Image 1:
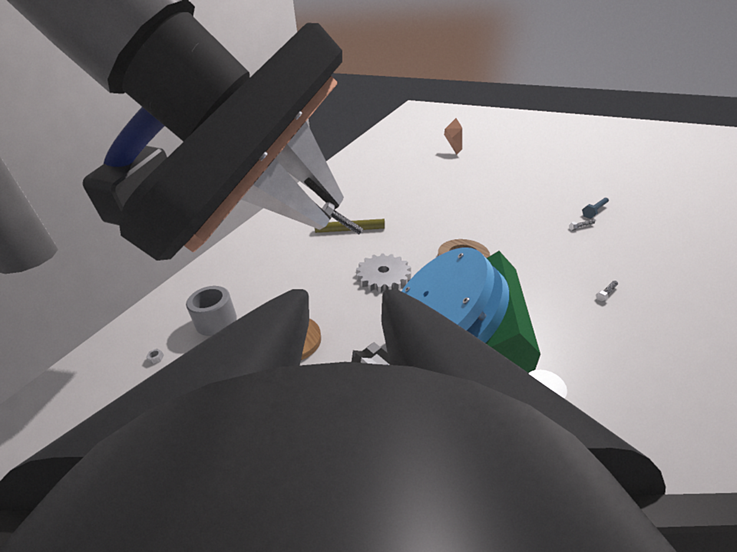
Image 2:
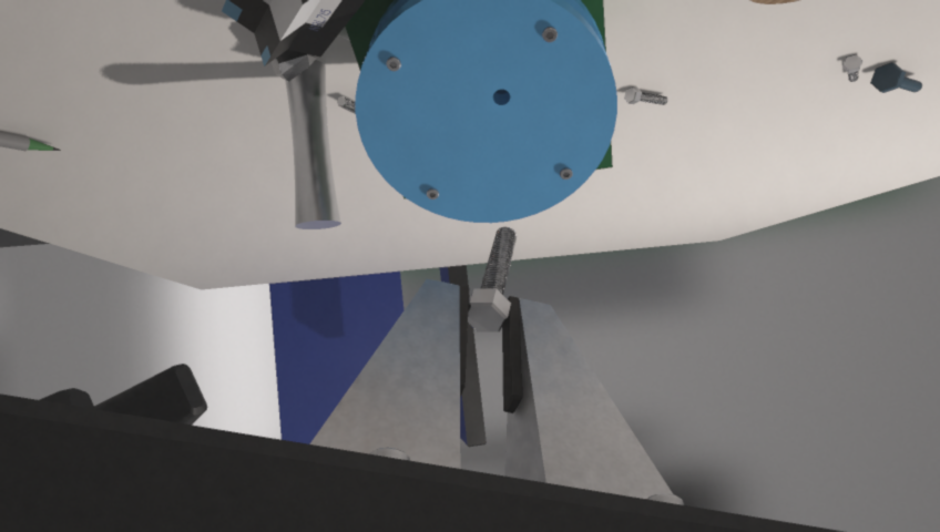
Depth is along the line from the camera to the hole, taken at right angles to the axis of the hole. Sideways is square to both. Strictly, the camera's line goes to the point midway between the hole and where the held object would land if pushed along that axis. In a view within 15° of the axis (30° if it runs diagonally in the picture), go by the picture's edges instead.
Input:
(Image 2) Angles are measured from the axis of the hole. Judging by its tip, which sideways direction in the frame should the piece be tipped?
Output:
Left
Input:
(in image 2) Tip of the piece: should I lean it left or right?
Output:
Left.
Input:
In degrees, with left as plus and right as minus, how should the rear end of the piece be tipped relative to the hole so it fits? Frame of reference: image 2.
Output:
-10°
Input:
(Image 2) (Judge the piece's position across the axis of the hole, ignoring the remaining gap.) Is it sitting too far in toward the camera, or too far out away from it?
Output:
Too far out away from it
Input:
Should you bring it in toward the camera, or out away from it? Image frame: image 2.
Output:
In toward the camera
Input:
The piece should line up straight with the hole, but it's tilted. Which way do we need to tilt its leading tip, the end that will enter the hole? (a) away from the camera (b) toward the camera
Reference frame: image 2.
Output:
b
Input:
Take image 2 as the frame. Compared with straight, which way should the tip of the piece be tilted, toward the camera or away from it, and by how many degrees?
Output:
Toward the camera, 4°
